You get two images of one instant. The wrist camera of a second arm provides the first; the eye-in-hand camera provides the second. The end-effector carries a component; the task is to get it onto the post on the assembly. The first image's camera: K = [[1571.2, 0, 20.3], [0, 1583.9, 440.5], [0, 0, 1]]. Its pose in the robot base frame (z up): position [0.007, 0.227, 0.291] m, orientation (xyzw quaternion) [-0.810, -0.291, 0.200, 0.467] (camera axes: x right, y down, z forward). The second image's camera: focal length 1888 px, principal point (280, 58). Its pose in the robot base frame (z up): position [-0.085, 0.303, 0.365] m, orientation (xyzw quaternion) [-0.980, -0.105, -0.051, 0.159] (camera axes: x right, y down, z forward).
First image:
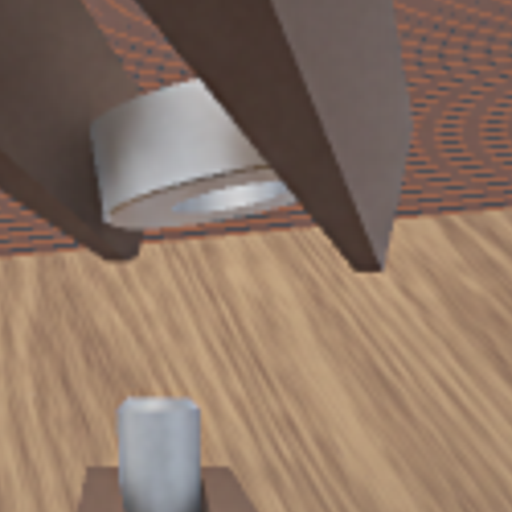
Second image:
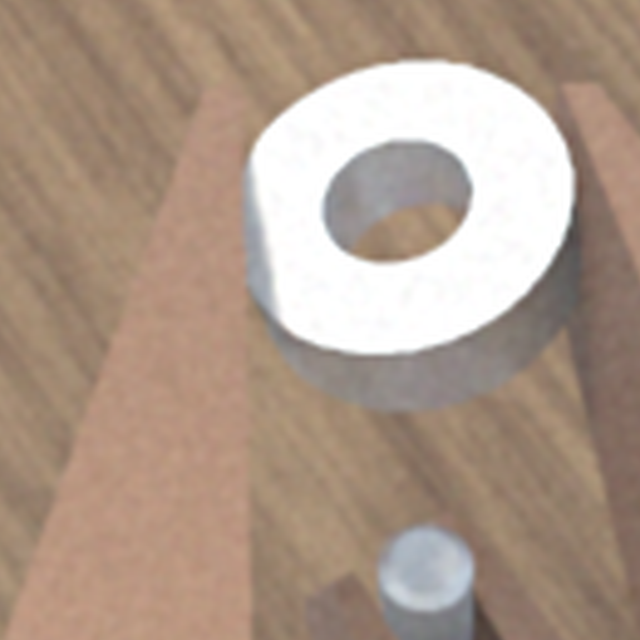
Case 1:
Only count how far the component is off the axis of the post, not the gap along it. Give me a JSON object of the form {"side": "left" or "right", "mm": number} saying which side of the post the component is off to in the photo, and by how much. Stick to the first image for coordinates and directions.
{"side": "right", "mm": 6.0}
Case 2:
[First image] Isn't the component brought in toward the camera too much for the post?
No
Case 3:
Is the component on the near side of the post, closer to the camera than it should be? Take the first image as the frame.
No
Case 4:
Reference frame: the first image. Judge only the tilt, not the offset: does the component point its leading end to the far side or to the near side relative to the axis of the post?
Near side
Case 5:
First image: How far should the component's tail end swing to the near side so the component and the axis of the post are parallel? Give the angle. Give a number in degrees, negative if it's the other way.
4
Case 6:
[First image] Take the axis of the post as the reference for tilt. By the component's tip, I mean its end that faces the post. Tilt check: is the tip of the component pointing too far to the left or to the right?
right
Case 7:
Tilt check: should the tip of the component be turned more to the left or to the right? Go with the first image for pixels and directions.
left
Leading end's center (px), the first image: (231, 198)
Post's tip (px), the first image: (158, 398)
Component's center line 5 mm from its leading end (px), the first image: (221, 139)
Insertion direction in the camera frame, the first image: [0.02, 1.00, 0.04]
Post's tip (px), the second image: (424, 560)
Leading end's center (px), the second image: (420, 267)
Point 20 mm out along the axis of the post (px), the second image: (418, 408)
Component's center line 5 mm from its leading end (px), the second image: (405, 224)
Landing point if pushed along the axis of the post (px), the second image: (425, 397)
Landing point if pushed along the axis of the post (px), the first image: (233, 394)
